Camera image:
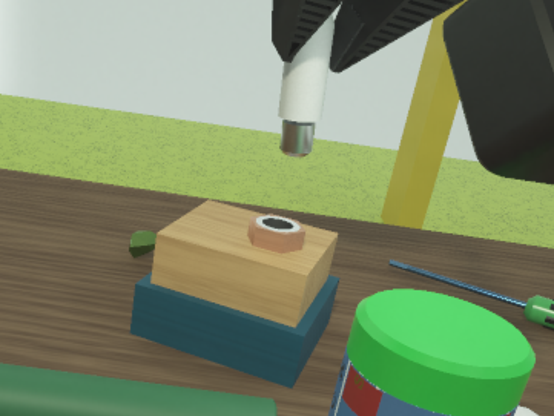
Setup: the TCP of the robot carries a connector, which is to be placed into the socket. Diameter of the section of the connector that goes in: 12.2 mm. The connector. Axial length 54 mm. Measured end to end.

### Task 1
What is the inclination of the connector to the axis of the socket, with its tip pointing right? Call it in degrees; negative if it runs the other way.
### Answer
4
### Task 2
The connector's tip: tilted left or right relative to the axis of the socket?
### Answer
right
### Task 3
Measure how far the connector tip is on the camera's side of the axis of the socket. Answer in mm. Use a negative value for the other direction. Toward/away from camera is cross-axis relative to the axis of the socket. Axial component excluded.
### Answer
1
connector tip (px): (295, 154)
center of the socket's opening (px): (277, 223)
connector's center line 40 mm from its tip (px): (308, 43)
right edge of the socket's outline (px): (293, 226)
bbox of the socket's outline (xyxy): [262, 218, 293, 229]
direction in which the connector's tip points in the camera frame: [-0.04, 0.90, 0.44]
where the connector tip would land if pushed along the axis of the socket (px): (280, 225)
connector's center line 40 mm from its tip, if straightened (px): (317, 43)
